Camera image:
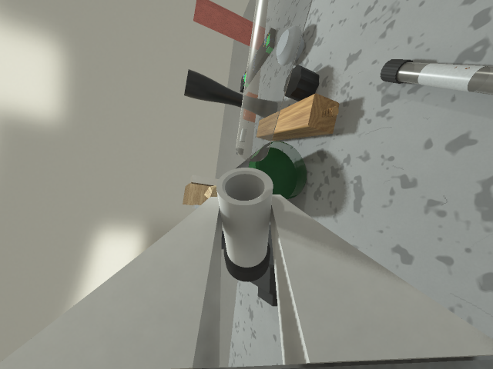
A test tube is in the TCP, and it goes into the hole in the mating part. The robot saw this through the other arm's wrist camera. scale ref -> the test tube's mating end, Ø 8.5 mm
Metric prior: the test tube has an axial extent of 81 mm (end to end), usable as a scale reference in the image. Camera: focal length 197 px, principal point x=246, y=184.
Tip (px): x=251, y=152
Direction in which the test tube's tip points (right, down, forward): [-0.15, 0.67, 0.72]
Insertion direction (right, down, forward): [0.02, 0.75, 0.67]
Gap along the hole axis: 12.5 mm
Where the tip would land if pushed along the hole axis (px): x=251, y=187
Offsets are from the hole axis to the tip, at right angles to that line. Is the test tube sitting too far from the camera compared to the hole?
No
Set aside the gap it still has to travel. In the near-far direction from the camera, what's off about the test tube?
It's too near the camera.
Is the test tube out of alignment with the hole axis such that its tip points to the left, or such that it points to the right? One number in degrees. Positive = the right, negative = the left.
-9.8
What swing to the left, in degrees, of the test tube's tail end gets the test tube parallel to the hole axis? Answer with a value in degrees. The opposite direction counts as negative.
9.8
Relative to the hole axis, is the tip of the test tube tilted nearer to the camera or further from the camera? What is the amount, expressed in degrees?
Further, 5.3°
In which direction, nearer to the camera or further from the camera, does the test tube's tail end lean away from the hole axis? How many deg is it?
Nearer, 5.3°
